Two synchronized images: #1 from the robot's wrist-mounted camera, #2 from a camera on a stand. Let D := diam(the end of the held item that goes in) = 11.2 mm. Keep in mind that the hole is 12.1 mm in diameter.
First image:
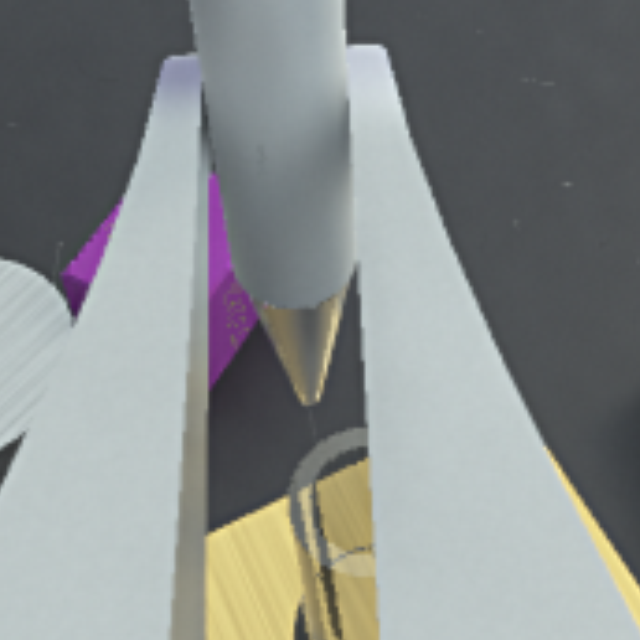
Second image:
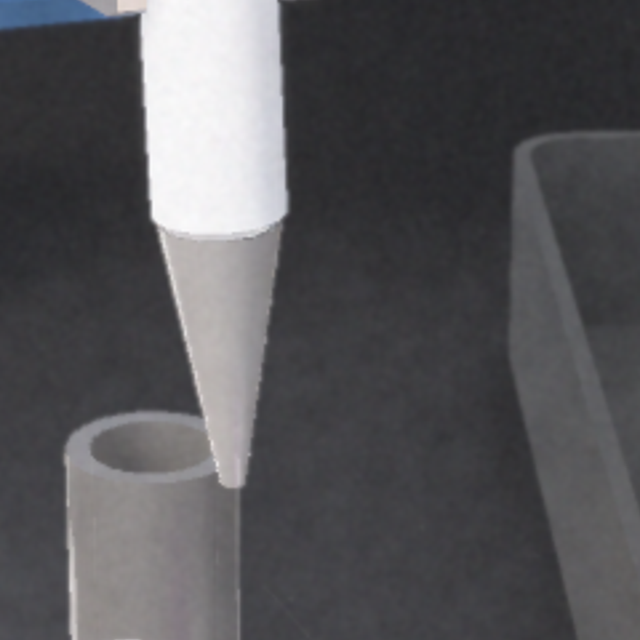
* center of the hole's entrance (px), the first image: (368, 499)
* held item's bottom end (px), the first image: (309, 395)
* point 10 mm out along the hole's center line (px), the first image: (362, 449)
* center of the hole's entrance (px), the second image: (151, 447)
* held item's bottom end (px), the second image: (232, 483)
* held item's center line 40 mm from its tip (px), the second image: (212, 70)
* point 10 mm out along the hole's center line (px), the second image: (149, 351)
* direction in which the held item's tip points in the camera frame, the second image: [0.08, 0.95, 0.30]
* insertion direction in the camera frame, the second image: [0.05, 0.94, 0.33]
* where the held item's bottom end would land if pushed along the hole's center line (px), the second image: (232, 494)
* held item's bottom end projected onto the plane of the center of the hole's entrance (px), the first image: (310, 401)
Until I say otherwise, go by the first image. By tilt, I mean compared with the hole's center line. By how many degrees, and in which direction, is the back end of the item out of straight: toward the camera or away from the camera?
2°, toward the camera
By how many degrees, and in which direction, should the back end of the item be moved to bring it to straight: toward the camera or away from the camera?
2°, away from the camera
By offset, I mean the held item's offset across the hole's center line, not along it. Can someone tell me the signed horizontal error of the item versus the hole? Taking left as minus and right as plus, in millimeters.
-4.6 mm
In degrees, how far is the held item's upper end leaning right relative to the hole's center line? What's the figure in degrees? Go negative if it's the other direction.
1
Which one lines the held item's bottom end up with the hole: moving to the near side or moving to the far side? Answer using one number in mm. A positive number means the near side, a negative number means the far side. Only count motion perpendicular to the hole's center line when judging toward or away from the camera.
12.3
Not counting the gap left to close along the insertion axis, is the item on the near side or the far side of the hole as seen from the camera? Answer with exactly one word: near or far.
far
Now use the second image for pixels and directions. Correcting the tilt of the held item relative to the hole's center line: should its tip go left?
yes
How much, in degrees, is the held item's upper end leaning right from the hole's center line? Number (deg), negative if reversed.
-2
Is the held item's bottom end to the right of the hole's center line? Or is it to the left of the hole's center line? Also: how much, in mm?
right, 7.6 mm
